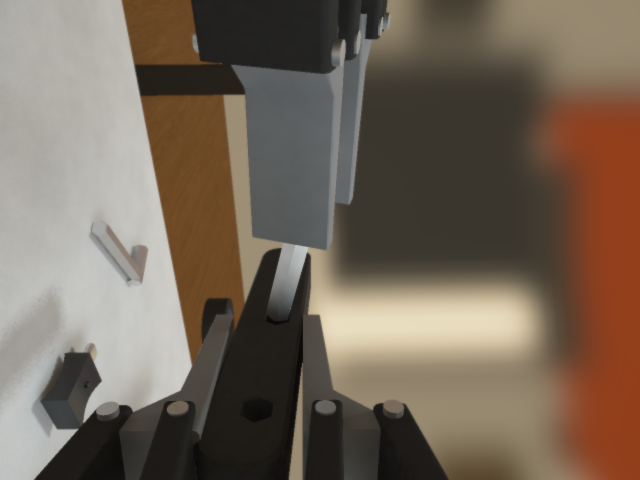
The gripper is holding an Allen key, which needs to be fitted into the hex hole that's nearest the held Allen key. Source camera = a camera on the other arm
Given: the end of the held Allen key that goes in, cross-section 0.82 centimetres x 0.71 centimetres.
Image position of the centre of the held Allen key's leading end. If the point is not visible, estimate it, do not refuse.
(277, 313)
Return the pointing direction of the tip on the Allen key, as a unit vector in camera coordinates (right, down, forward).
[-0.24, 0.80, 0.54]
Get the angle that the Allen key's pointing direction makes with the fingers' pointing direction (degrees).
11.9 degrees
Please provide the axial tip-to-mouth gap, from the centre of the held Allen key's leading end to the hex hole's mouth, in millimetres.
1.2 mm
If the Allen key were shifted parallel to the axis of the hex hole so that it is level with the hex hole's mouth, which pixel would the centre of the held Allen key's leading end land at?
(277, 317)
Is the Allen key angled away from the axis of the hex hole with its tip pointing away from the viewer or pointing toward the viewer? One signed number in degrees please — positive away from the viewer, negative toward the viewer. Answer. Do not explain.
14.0
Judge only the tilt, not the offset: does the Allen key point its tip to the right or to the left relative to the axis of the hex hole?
Left
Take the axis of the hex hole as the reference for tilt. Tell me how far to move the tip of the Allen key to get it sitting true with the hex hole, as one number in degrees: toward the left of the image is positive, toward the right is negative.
-11.8°
